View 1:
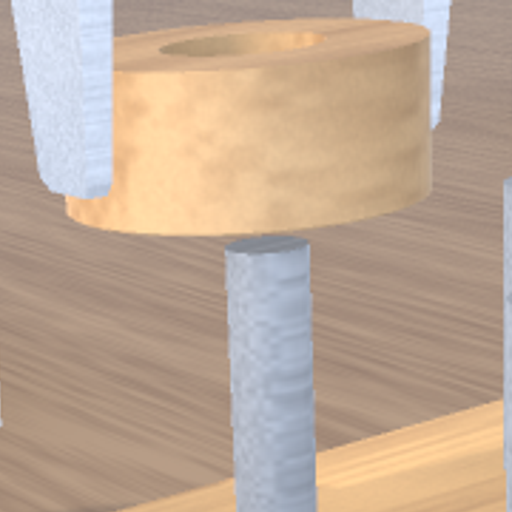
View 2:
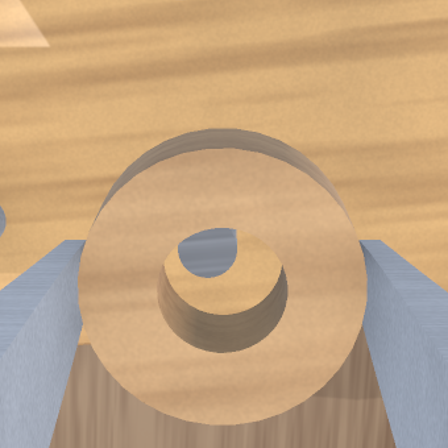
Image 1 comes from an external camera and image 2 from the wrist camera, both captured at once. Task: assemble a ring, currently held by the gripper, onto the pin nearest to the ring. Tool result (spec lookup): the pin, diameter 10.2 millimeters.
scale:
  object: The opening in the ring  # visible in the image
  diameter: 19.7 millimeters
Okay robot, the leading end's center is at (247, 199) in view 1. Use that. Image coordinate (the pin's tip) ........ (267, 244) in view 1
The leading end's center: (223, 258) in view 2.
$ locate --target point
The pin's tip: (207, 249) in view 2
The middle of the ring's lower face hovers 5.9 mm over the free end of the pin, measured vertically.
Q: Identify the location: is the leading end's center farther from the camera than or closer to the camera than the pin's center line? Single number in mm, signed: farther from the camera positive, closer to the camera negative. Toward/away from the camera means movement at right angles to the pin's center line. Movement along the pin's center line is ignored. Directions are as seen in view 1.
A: -1.5
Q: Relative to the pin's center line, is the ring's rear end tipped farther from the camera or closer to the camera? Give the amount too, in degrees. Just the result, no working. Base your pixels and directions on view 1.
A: 0°
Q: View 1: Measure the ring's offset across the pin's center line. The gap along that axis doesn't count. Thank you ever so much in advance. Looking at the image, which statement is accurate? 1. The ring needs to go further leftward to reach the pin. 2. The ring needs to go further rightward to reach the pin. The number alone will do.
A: 2
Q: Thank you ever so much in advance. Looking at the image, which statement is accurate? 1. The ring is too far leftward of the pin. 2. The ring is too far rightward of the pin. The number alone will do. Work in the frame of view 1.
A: 1
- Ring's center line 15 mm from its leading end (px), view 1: (242, 73)
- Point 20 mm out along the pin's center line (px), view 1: (261, 78)
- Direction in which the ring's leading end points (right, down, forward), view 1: [0.08, 0.93, 0.35]
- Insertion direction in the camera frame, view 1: [0.09, 0.93, 0.36]
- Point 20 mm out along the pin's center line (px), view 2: (205, 282)
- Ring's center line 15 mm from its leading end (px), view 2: (222, 284)
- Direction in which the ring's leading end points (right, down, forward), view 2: [0.01, -0.27, 0.96]
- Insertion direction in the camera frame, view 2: [0.00, -0.27, 0.96]
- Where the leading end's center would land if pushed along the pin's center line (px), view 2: (223, 249)
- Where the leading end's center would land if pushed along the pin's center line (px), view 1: (249, 248)
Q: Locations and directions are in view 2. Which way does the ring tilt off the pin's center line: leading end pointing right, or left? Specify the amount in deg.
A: 0°
